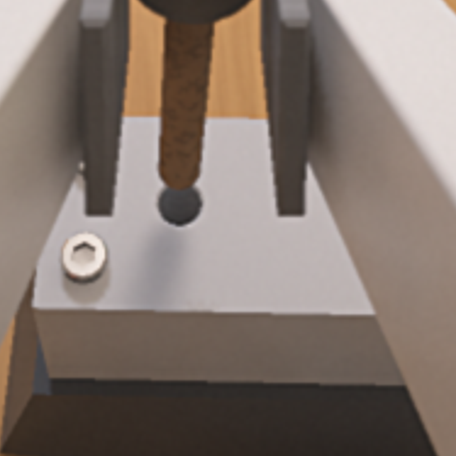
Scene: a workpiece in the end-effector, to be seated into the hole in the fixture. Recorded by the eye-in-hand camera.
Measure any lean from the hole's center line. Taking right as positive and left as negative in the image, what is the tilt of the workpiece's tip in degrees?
-2.5°

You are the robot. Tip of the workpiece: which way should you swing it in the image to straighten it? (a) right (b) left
a

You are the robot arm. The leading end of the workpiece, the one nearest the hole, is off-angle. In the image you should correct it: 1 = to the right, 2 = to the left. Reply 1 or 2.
1
